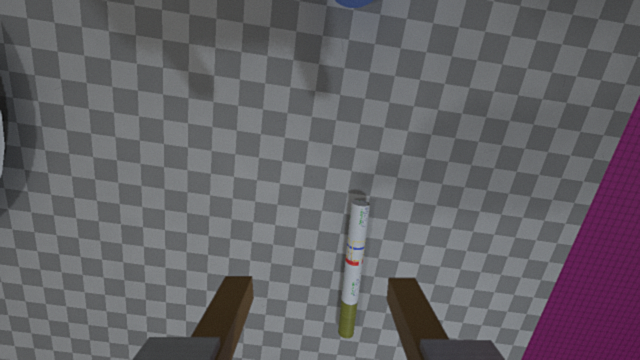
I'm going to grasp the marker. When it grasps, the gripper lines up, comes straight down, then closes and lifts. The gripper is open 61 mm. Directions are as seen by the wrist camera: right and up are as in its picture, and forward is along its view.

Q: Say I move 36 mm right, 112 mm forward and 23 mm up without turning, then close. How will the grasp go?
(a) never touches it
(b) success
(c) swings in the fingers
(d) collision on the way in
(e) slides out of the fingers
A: b

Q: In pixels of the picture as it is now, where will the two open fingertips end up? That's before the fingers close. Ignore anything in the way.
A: [325, 208] and [394, 209]

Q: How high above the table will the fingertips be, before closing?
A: 6 mm

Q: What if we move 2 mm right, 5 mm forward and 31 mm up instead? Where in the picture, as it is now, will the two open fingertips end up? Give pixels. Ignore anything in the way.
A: [260, 216] and [387, 217]

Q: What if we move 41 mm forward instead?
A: [270, 258] and [369, 258]

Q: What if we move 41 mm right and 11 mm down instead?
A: [343, 309] and [476, 310]

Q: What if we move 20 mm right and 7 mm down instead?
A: [298, 300] and [431, 301]

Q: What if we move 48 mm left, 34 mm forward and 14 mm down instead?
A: [187, 285] and [290, 286]

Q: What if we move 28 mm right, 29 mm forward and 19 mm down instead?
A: [316, 298] and [423, 298]

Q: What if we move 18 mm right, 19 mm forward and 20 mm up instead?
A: [297, 233] and [412, 234]

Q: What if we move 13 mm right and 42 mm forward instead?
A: [291, 258] and [389, 258]
